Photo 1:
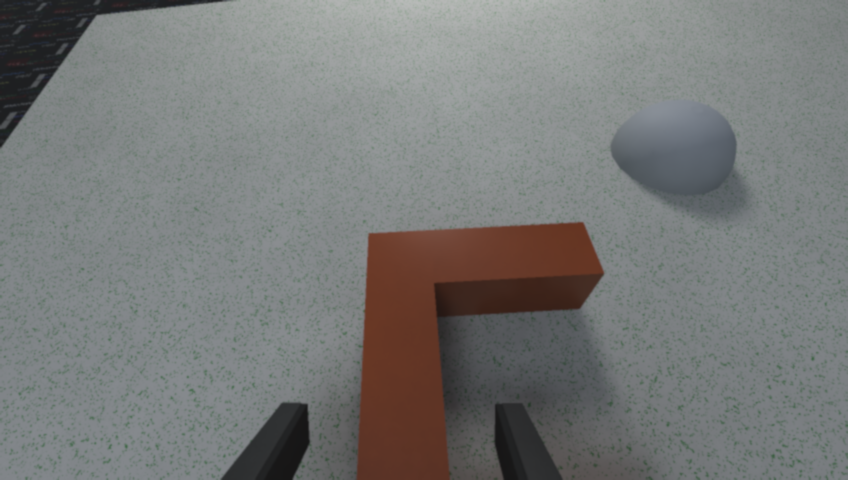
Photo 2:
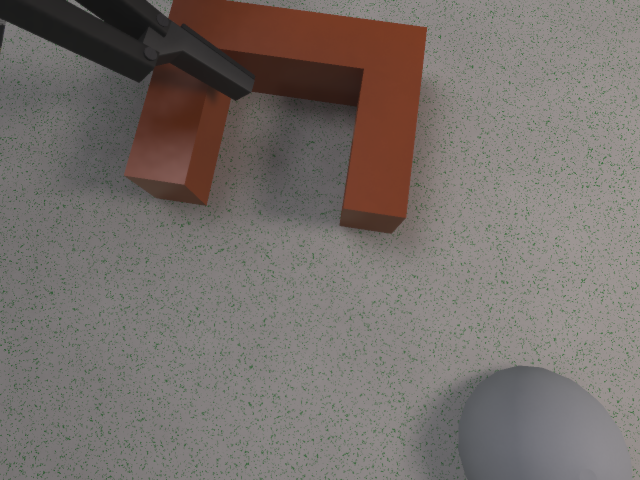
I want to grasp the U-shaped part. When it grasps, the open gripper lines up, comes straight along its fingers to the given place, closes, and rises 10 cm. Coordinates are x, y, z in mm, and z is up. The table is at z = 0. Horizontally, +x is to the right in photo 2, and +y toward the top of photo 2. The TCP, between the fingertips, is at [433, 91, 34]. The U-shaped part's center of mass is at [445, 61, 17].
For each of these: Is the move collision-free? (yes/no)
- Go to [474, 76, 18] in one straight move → yes
